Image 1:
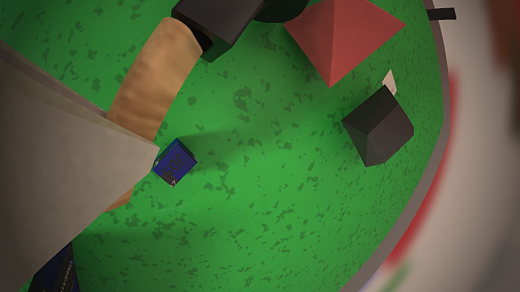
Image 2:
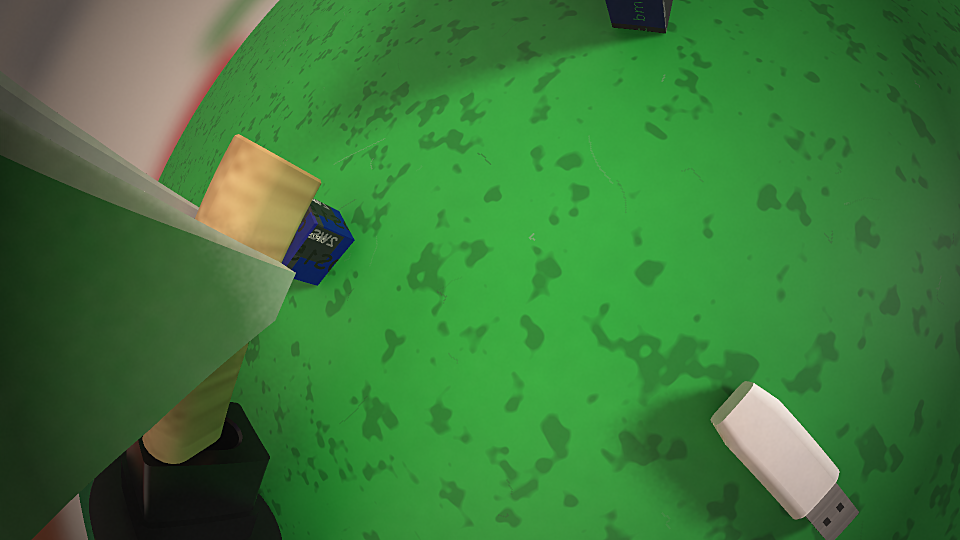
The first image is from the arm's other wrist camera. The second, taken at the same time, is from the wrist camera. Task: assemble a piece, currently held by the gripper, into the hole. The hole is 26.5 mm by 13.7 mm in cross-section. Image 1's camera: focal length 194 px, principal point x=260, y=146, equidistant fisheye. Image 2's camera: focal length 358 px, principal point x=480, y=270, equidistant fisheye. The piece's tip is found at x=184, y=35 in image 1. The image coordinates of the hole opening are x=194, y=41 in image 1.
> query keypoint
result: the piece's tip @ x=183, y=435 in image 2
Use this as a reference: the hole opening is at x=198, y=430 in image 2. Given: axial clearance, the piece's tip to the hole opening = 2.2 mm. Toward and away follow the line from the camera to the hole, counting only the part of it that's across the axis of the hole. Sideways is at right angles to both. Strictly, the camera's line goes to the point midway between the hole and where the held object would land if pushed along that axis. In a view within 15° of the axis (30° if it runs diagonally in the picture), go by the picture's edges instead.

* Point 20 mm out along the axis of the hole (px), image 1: x=168, y=81
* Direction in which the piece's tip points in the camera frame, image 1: [0.49, -0.87, 0.00]
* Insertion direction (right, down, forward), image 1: [0.49, -0.87, 0.00]
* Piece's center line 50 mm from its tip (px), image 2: x=233, y=260
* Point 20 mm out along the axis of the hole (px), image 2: x=211, y=374
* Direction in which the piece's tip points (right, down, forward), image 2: [-0.49, 0.87, 0.00]
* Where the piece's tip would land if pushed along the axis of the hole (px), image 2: x=182, y=441
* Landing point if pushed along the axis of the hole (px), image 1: x=188, y=31
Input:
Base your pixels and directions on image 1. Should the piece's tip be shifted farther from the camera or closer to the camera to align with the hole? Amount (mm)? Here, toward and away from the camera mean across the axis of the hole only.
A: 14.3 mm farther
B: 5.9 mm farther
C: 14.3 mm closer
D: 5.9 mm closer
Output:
B
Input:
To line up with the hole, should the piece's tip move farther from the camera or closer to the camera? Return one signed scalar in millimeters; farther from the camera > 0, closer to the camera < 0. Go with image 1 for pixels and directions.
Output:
5.9
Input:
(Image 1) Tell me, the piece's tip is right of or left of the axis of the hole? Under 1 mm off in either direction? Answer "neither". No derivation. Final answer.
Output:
Left
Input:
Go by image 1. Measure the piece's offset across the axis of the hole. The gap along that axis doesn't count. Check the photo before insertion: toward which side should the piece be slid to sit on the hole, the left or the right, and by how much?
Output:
The right, 4.8 mm
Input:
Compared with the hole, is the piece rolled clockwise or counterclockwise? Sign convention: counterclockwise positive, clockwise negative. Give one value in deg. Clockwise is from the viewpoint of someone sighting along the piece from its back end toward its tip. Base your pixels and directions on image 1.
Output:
30.2
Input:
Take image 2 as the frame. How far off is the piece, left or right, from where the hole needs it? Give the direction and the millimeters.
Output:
3.8 mm left
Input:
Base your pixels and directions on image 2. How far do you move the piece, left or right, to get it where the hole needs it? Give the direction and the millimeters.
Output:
3.8 mm right
